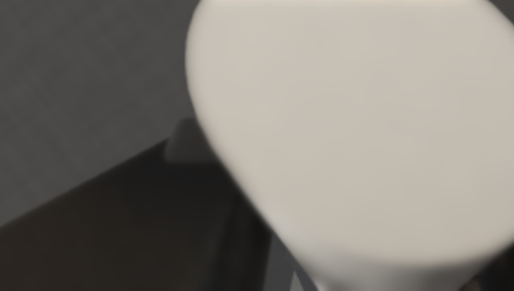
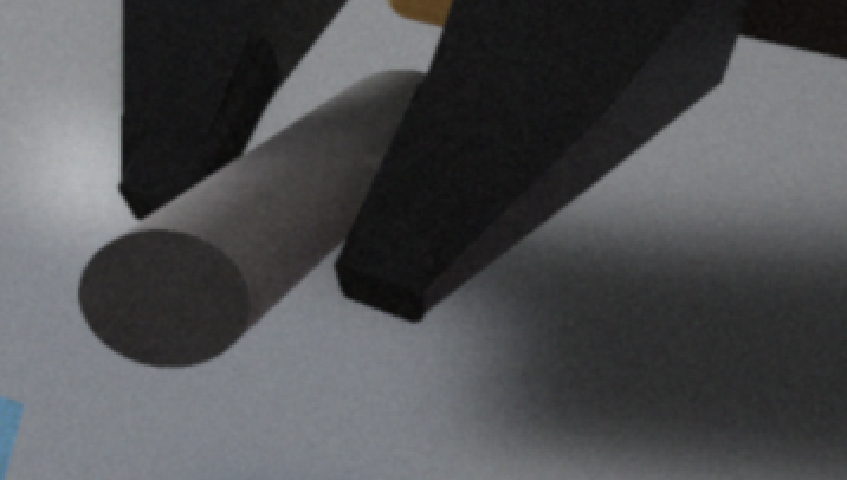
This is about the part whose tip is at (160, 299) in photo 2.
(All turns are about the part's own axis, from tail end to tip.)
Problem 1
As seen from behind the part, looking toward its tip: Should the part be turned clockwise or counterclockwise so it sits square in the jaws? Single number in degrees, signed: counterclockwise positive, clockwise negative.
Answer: 30.9
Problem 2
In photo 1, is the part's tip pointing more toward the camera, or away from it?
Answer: Away
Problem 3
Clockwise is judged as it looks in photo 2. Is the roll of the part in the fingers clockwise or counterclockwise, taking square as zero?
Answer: Counterclockwise
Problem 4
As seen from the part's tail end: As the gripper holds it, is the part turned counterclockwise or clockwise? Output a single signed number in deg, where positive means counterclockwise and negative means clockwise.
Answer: -30.9
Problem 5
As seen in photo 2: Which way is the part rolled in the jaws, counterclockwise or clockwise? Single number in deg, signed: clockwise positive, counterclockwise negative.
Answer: -30.9
